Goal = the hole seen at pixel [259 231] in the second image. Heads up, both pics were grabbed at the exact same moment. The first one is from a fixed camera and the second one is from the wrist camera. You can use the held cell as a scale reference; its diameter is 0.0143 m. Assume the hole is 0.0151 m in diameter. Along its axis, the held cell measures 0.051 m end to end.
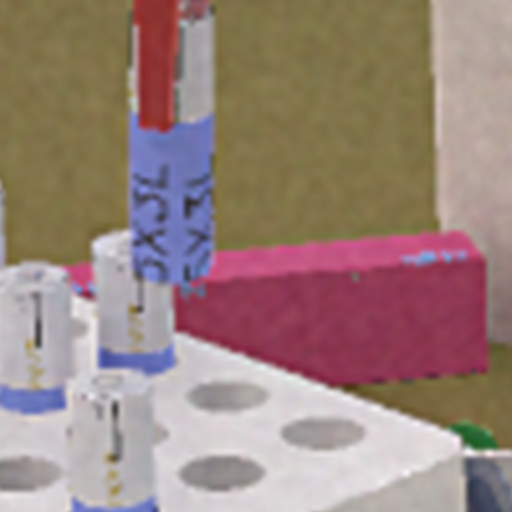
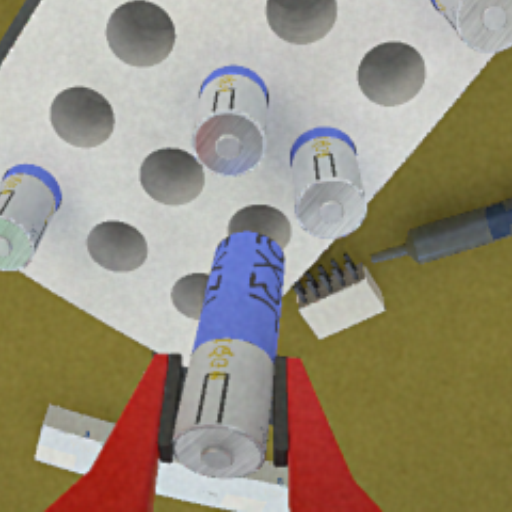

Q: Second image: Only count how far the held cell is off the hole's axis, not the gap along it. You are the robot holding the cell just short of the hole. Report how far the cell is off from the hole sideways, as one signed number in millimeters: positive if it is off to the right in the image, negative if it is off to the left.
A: -1.9 mm

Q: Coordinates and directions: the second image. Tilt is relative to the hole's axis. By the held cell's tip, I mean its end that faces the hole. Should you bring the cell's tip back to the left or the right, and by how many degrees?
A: The left, 4°

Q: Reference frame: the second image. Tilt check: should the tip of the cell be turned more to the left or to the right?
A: left

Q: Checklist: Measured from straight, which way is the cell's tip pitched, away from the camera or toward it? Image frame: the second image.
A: The tip is pitched 4° toward the camera.

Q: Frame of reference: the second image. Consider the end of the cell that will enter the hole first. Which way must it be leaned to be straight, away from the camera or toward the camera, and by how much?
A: Away from the camera, 4°

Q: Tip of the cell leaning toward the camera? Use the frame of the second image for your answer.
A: Yes

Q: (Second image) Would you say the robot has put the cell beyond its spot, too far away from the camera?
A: No

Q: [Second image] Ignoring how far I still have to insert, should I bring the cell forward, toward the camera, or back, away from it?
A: I should bring it back.

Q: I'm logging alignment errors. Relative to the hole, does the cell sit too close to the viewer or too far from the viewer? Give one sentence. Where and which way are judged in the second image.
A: It sits too close to the viewer.
